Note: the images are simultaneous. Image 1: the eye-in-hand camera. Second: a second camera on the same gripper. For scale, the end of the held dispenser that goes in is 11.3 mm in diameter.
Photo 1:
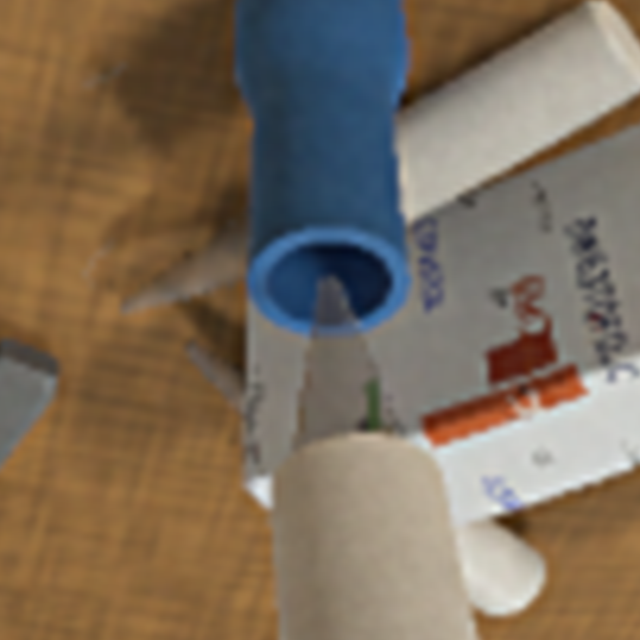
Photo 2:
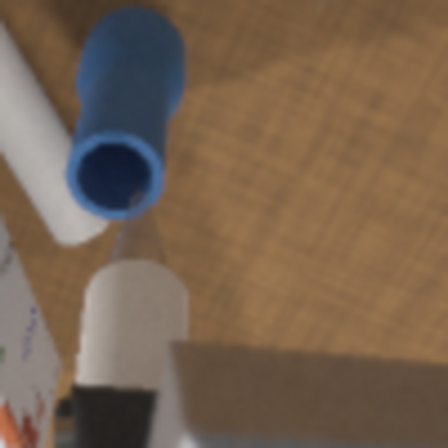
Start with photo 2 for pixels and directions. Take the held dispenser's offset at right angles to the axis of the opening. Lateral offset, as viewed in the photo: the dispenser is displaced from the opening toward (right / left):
Right

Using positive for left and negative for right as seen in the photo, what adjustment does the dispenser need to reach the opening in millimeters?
+4.8 mm

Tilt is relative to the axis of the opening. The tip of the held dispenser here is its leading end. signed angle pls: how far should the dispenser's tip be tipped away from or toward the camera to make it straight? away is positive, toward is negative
+3°

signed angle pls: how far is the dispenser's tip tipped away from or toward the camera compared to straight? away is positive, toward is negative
-3°

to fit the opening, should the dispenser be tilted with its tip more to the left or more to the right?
right
